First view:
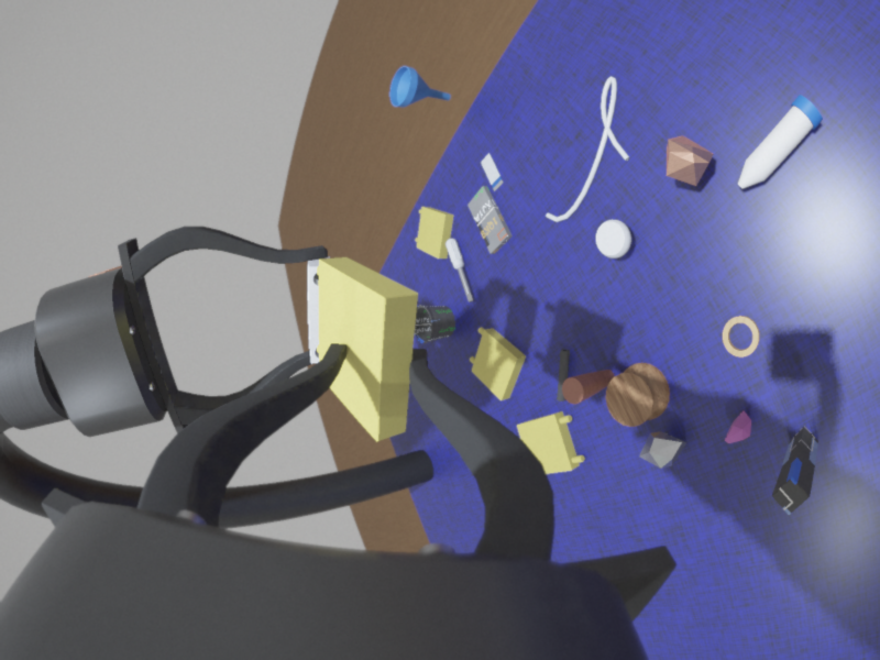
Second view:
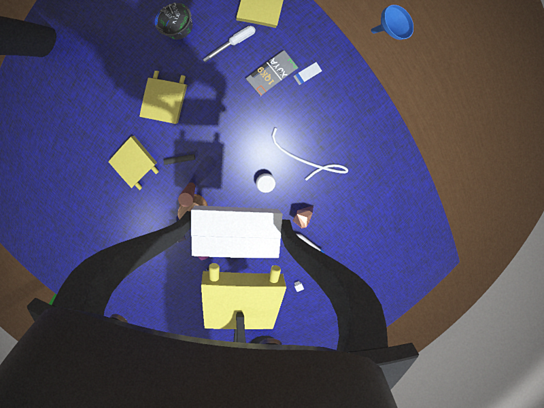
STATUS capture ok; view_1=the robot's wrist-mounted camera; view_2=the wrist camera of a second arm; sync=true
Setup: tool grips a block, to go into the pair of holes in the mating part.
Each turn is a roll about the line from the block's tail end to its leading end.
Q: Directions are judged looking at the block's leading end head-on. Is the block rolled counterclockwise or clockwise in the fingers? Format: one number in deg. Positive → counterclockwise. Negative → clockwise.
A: +2
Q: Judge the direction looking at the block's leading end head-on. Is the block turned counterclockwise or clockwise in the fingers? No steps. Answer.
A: Counterclockwise
